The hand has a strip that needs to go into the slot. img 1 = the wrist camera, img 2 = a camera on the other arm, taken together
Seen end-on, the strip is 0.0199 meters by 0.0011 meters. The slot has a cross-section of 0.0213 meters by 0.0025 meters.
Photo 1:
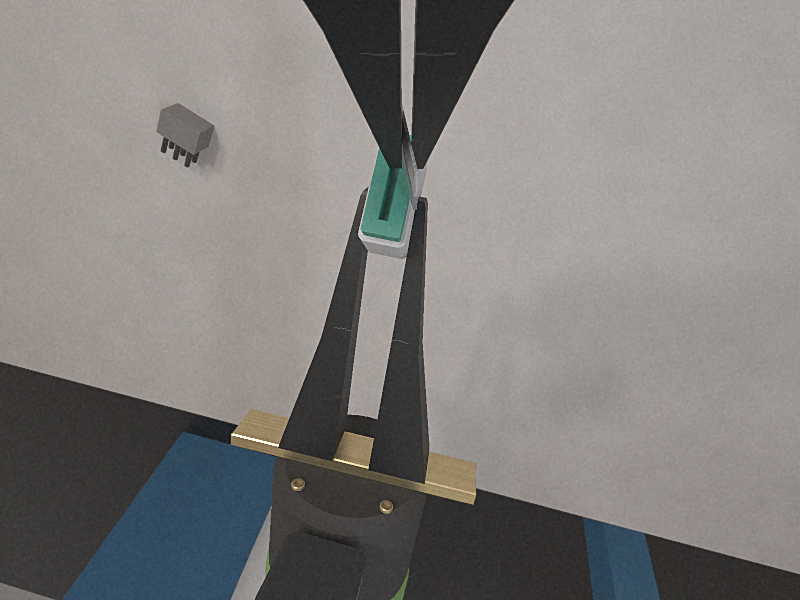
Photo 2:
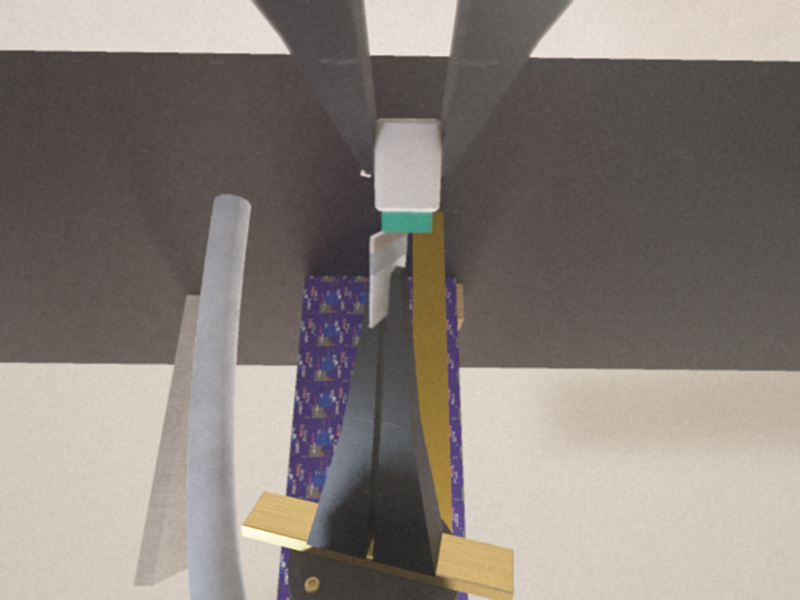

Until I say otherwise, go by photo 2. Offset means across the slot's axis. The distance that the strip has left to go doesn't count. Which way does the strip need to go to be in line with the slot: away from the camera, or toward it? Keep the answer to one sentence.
It needs to go toward the camera.
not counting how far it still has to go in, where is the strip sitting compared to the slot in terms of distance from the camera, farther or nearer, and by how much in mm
farther, 2.0 mm
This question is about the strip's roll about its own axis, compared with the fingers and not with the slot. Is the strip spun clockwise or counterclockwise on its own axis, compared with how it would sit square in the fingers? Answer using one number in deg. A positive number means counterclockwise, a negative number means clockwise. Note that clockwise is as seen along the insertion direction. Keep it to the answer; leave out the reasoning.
12.8
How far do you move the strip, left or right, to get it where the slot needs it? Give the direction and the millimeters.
4.3 mm right
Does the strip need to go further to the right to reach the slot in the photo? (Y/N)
Y
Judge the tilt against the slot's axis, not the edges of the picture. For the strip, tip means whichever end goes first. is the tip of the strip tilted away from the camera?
no
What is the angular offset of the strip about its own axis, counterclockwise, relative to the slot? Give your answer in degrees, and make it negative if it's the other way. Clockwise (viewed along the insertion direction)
24.5
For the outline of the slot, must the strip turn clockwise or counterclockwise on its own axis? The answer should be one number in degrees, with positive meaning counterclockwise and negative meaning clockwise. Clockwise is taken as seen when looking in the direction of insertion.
-24.5
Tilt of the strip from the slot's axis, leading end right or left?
right
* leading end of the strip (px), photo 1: (407, 175)
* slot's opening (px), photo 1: (391, 183)
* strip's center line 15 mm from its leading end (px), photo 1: (406, 150)
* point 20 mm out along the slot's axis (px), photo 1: (384, 154)
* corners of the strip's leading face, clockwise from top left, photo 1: (397, 143), (401, 142), (416, 209), (412, 210)
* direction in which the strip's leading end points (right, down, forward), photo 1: [0.02, 0.15, 0.99]
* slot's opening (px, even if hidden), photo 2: (406, 218)
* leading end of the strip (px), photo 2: (390, 228)
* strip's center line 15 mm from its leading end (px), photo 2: (388, 280)
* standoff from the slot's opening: 3.1 mm
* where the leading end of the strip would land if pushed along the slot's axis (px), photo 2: (390, 216)
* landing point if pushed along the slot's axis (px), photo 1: (407, 179)
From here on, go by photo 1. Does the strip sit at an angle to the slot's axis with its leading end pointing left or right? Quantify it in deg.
2.6 degrees left
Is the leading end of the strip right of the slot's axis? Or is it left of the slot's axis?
right
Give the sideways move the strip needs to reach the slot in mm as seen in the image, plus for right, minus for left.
-4.8 mm
